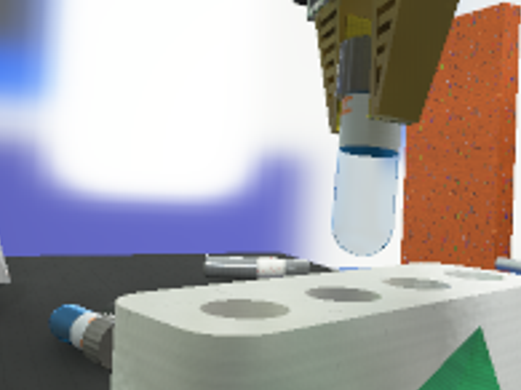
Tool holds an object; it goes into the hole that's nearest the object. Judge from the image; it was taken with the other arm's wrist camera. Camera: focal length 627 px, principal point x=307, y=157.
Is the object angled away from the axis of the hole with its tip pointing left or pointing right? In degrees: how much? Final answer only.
left, 2°
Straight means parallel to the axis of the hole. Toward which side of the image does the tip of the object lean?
Left
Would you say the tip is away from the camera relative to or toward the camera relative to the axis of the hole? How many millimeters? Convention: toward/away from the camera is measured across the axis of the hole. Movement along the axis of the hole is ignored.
Can't tell exactly from this view: somewhere between 3 mm toward and 10 mm away. A closer look or another angle would help.
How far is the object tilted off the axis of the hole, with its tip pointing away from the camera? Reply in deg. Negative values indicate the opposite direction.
-7
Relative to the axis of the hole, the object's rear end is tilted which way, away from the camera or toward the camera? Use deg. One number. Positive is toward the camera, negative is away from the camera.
-7
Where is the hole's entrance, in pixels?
x=343, y=294
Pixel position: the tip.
x=359, y=256
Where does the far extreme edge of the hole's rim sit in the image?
x=343, y=287
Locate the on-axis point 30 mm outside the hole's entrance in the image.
x=349, y=156
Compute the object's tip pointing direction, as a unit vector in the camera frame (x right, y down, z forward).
[-0.10, 0.98, -0.16]
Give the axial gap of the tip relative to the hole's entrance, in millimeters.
8 mm
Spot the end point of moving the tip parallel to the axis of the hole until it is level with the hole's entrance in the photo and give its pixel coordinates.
x=357, y=294
